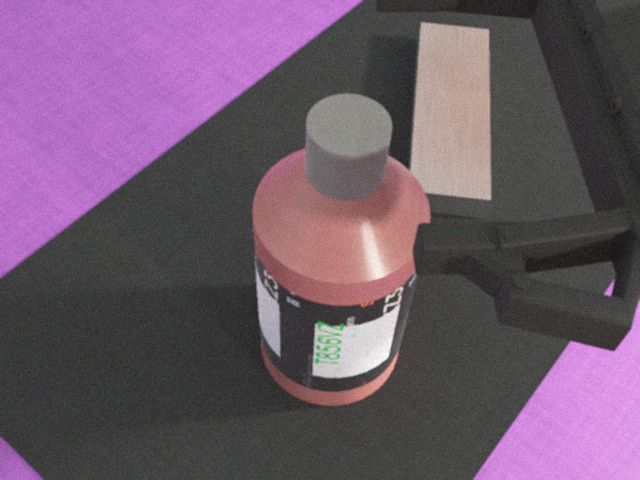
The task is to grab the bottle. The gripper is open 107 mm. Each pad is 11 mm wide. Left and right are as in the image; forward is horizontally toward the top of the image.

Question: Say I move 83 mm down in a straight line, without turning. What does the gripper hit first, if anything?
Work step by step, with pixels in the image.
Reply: Path of the gripper's tip: (394, 101) to (371, 249)
Height above the table: 155 mm to 72 mm
Nothing is in the way.
Answer: Nothing
